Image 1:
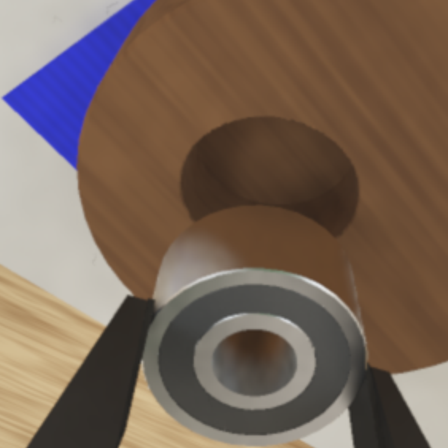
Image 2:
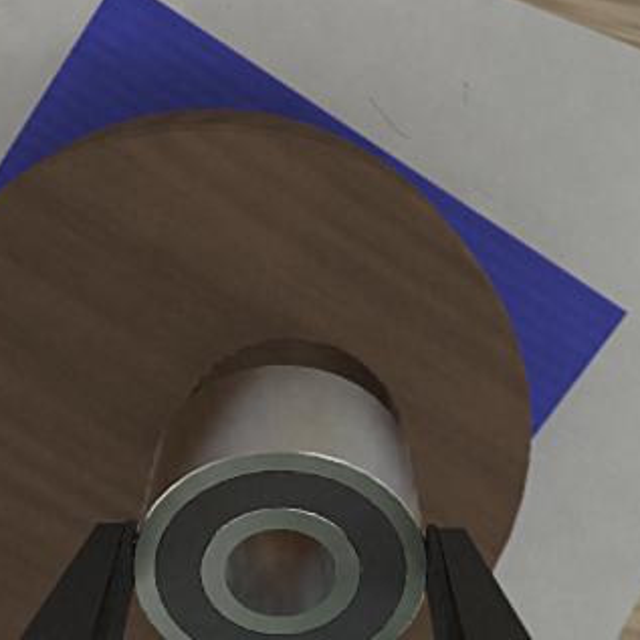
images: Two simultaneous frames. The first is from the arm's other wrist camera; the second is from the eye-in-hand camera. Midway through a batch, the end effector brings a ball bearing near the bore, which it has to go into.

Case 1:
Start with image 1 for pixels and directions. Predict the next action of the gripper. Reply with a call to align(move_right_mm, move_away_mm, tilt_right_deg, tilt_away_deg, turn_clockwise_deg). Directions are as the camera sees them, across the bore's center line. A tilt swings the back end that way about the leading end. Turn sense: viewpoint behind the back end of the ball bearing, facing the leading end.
align(0.1, -7.6, -4, 9, 0)
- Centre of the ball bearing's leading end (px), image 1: (256, 289)
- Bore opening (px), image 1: (268, 192)
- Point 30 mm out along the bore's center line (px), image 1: (256, 287)
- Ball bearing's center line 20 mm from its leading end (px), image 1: (254, 359)
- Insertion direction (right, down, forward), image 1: [0.08, -0.47, 0.88]
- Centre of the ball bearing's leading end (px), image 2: (282, 476)
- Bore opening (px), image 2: (289, 446)
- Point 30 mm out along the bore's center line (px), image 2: (293, 538)
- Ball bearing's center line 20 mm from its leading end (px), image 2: (280, 569)
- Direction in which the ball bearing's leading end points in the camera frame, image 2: [0.00, -0.34, 0.94]
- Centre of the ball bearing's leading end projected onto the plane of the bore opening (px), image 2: (281, 411)
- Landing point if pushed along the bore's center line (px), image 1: (265, 215)
